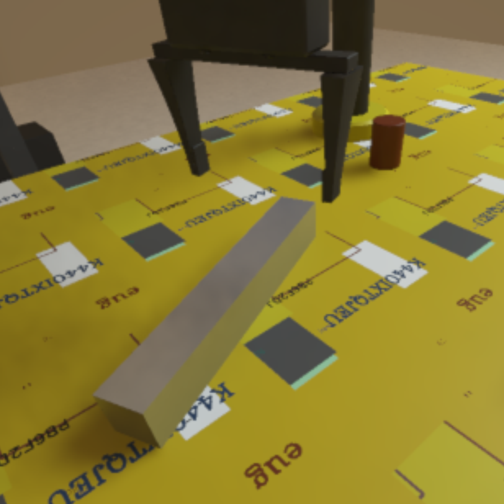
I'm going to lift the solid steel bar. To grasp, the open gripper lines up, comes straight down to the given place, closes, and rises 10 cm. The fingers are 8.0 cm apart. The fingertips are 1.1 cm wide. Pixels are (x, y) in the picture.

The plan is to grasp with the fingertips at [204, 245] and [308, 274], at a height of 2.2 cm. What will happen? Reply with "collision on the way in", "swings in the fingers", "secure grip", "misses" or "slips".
swings in the fingers
